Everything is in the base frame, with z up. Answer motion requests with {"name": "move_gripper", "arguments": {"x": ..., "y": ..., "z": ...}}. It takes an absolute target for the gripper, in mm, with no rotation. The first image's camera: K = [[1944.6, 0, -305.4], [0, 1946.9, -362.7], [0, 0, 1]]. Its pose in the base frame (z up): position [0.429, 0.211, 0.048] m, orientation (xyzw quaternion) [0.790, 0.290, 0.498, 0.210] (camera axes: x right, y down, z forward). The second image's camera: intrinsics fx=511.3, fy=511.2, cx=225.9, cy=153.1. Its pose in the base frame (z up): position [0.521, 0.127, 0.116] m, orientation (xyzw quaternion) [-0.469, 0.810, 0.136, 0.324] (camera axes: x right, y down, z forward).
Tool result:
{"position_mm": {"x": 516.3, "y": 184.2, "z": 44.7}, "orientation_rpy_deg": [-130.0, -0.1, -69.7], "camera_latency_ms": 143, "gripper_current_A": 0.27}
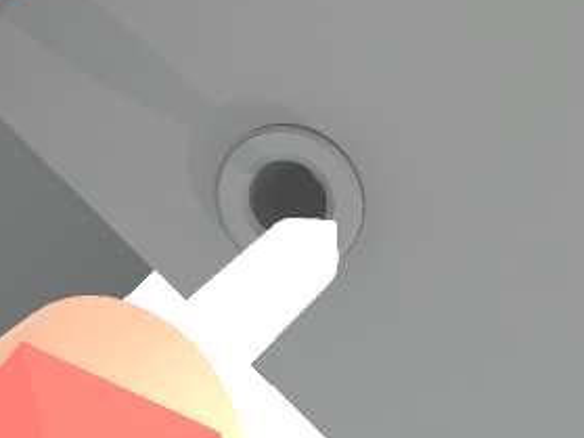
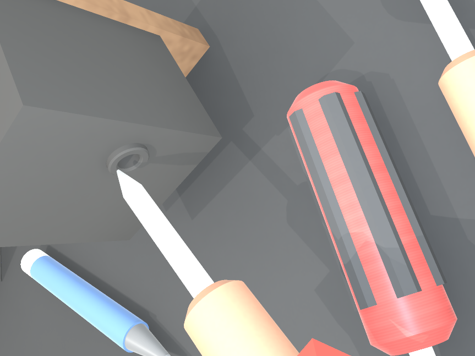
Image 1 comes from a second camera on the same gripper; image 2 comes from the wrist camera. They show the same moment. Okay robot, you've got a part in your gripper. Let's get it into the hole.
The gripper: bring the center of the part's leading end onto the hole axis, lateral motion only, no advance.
{"name": "move_gripper", "arguments": {"x": 516.5, "y": 183.0, "z": 41.5}}
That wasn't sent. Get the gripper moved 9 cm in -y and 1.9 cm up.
{"name": "move_gripper", "arguments": {"x": 516.3, "y": 94.2, "z": 63.7}}
